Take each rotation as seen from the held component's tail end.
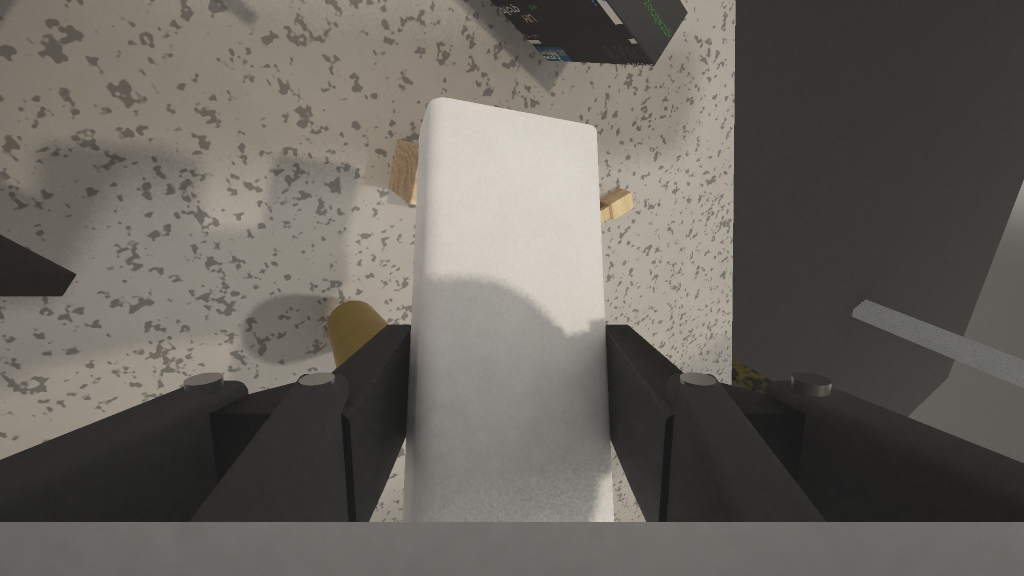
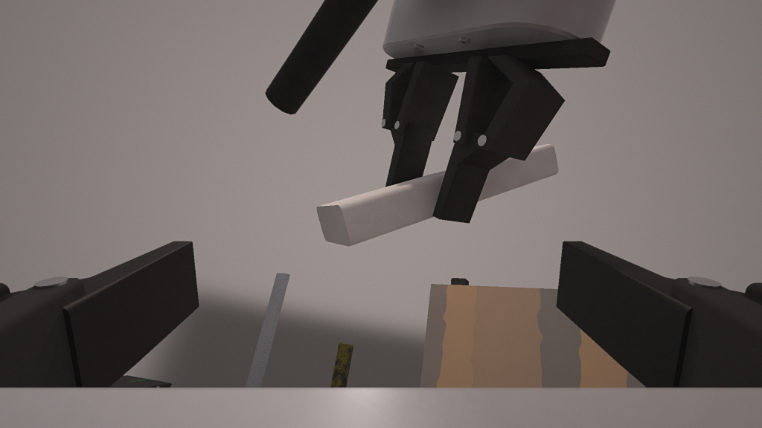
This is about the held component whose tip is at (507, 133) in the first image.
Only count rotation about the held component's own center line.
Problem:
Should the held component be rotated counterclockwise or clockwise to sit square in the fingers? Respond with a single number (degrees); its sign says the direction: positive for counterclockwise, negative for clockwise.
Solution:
18
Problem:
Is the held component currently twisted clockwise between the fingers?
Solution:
yes
